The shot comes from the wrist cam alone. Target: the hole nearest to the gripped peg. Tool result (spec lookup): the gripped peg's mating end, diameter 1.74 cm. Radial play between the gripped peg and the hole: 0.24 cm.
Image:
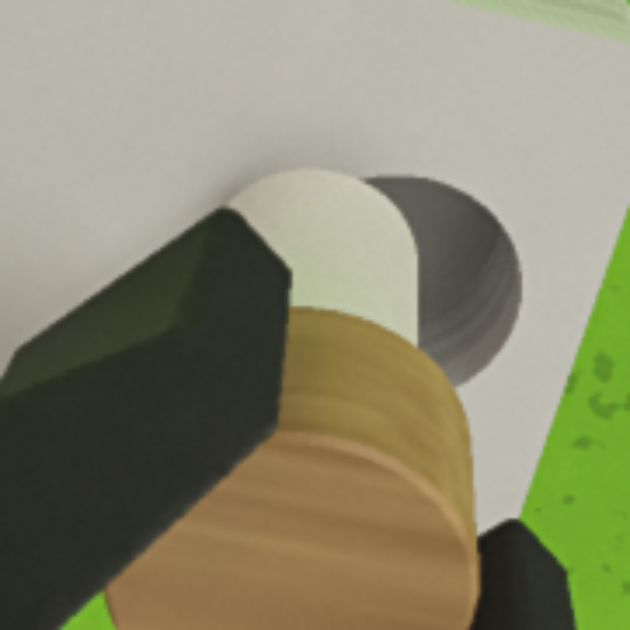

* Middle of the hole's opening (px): (393, 294)
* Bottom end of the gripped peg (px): (312, 263)
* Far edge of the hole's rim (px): (403, 404)
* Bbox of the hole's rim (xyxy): [263, 175, 521, 404]
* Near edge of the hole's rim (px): (382, 176)
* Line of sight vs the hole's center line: 29°
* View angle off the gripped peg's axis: 31°
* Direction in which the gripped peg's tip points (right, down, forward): [0.00, -0.60, 0.80]
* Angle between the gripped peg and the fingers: 0°
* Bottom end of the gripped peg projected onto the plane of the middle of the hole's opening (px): (311, 247)
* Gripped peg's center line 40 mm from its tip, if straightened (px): (331, 549)

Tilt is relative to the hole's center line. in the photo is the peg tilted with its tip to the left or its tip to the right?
right

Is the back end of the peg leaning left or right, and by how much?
Left, 4°

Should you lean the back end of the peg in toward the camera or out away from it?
toward

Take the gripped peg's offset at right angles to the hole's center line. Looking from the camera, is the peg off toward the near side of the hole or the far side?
Near side
